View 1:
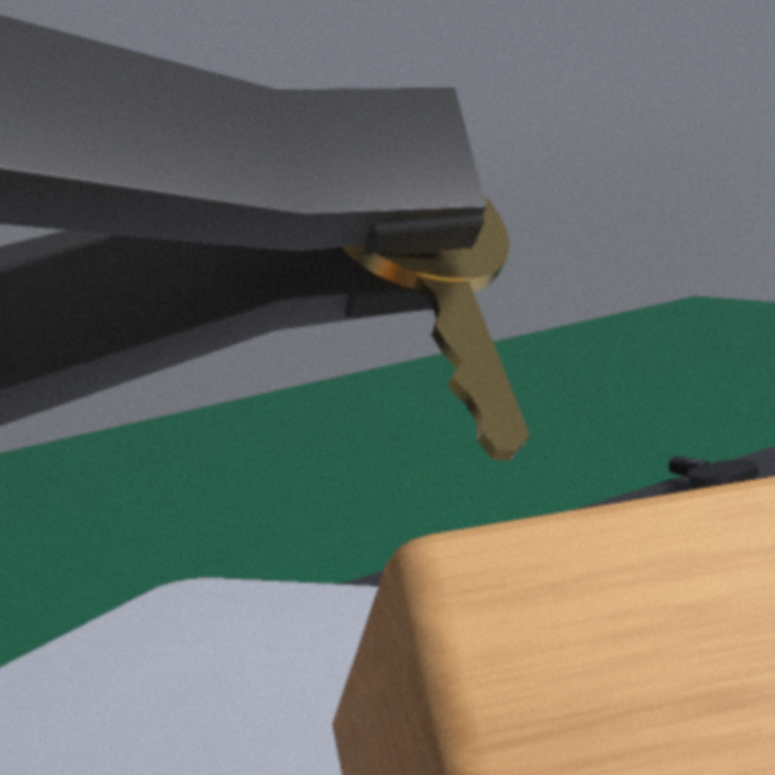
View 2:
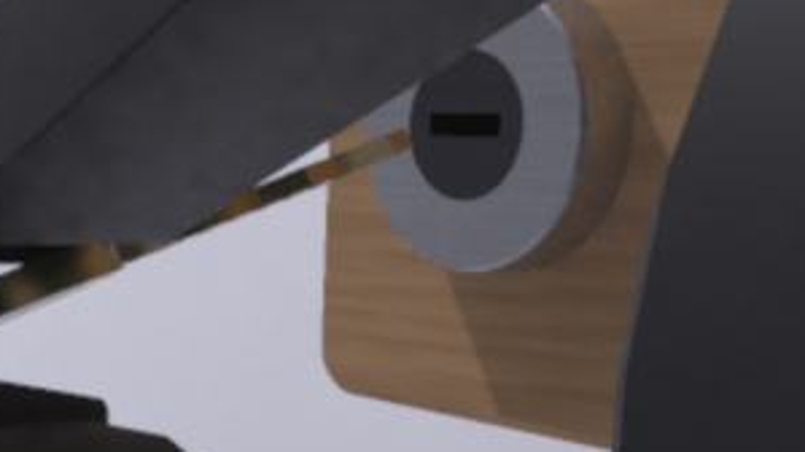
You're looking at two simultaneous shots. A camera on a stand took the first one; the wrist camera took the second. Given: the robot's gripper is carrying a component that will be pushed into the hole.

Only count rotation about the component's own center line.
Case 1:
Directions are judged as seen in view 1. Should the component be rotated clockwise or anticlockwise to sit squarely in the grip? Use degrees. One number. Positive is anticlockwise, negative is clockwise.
15.0

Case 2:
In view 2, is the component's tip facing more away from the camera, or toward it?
away

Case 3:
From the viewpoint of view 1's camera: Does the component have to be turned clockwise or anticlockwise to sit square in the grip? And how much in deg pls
anticlockwise, 15.0°
